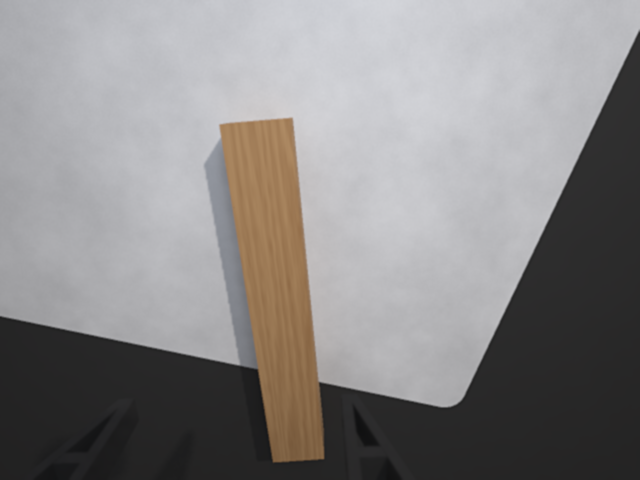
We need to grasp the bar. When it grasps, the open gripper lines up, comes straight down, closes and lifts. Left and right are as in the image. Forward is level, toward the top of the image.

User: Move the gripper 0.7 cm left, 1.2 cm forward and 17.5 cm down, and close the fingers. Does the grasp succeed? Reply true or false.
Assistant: true
